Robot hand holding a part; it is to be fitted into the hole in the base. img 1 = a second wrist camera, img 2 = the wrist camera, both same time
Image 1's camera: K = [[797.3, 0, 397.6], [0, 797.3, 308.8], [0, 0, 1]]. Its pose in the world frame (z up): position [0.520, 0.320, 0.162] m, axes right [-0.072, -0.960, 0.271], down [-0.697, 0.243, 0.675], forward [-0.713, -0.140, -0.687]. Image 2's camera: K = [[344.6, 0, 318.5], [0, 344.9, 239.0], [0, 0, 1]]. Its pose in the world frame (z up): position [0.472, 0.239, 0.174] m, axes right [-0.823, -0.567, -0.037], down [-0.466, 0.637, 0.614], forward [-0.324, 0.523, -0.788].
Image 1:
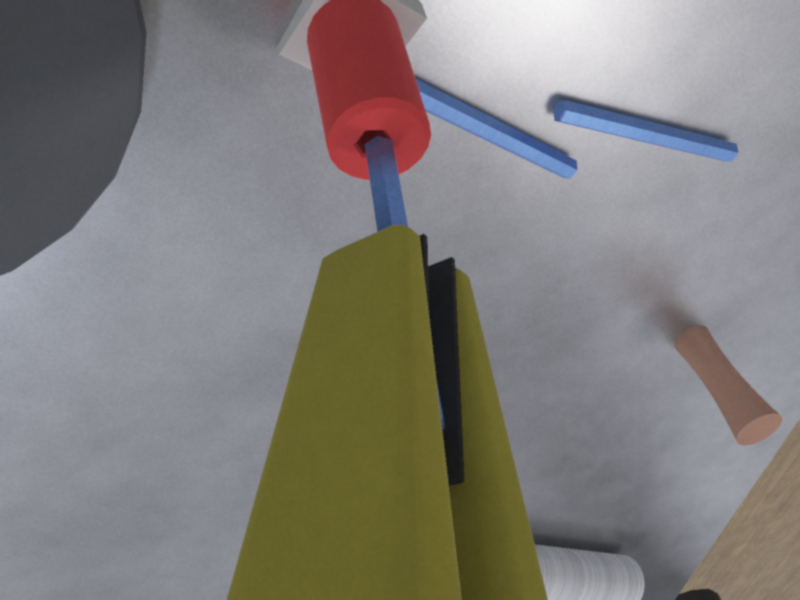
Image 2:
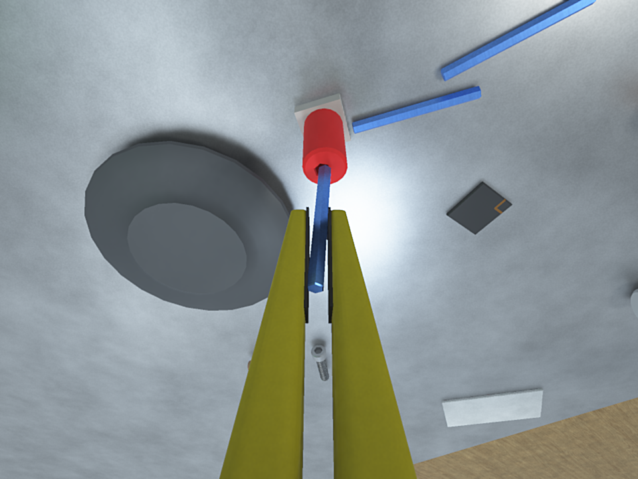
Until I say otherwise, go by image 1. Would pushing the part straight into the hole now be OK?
No. Swing the part's back end 3° right and 3° to the far side, pivoting on its tip. Twist it 17° counterclockwise, as seen from its back end. Shift the part 0.8 mm left and 0.9 mm to the near side. Then guide it straight in.
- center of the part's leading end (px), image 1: (379, 147)
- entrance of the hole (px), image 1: (373, 143)
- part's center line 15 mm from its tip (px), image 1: (388, 202)
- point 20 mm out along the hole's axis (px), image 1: (392, 221)
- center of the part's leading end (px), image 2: (325, 170)
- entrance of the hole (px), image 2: (322, 170)
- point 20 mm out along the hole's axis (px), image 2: (323, 200)
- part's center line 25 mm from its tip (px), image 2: (321, 210)
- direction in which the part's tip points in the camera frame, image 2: [0.06, -0.74, 0.67]
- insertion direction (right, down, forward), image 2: [-0.01, -0.73, 0.68]
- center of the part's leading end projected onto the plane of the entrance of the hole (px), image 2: (325, 169)
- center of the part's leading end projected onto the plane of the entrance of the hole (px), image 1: (379, 146)
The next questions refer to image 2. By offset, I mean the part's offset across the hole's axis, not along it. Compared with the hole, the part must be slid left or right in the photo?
Left
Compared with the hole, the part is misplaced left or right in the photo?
Right
